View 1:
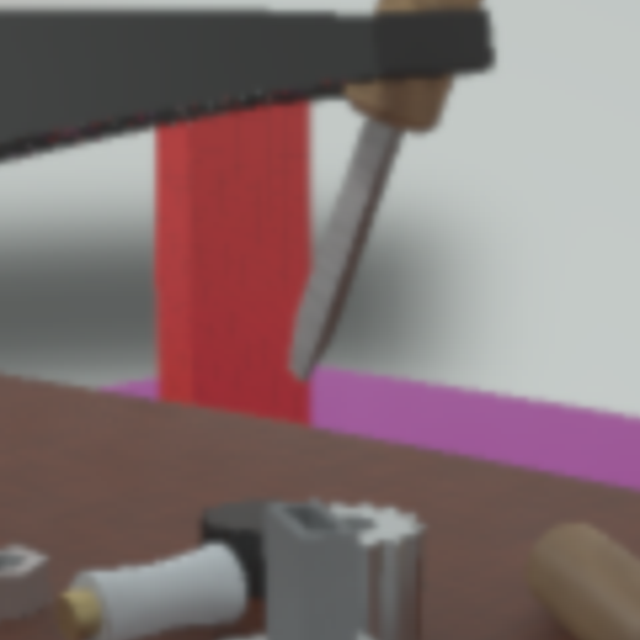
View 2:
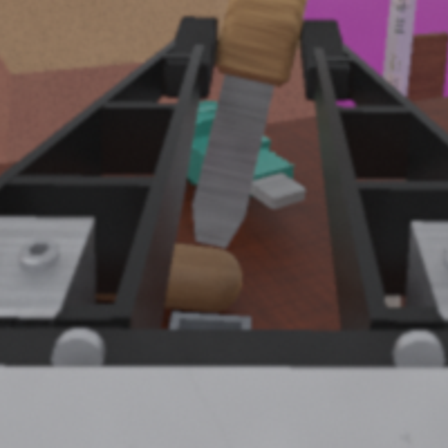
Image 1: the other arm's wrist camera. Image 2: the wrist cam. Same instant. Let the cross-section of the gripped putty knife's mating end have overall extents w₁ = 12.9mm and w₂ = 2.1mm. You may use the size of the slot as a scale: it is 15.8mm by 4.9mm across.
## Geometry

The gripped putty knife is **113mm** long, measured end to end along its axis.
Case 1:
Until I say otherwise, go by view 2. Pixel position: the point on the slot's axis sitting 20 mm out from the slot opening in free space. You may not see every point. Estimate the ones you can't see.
[216, 250]

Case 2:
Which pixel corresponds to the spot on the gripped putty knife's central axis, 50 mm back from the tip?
[258, 41]

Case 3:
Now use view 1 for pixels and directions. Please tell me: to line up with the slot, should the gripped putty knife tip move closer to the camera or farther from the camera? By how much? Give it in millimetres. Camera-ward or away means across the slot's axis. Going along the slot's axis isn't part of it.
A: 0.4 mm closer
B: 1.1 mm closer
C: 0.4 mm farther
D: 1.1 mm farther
B

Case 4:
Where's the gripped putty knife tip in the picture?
[298, 374]

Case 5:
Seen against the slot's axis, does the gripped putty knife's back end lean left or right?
Right

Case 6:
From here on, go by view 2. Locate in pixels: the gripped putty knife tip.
[210, 243]

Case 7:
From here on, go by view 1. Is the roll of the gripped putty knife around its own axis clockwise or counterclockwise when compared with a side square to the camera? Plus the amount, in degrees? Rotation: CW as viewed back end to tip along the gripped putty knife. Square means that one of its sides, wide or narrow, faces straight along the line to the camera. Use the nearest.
Can't tell exactly from this view: somewhere between 4.0° clockwise and 25.0° counterclockwise. I'd look again from closer, or from another side.

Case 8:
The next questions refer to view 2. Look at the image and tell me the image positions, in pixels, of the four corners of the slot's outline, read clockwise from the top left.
[179, 318], [242, 321], [241, 334], [177, 331]

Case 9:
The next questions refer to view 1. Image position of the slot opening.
[310, 518]

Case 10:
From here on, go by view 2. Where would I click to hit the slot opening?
[210, 326]

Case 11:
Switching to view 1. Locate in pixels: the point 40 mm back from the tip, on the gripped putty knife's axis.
[385, 123]

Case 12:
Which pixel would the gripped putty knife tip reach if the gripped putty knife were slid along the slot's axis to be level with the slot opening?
[298, 516]

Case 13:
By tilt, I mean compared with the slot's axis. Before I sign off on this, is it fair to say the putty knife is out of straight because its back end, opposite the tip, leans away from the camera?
No

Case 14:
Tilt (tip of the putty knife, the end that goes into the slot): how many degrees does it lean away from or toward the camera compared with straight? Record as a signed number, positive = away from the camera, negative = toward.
4.0°

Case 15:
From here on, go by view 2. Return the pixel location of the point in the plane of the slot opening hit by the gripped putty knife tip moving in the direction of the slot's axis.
[203, 329]

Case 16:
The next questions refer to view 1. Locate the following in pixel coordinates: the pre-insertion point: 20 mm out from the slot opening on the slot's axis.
[309, 390]

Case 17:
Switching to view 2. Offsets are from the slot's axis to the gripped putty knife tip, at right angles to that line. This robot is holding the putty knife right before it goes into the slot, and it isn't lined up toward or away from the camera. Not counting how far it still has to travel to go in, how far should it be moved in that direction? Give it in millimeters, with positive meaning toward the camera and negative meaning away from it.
-1.4 mm

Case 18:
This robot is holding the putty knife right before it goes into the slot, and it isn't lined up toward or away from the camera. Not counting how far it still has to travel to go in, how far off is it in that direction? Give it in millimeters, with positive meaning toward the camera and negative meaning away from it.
+1.4 mm
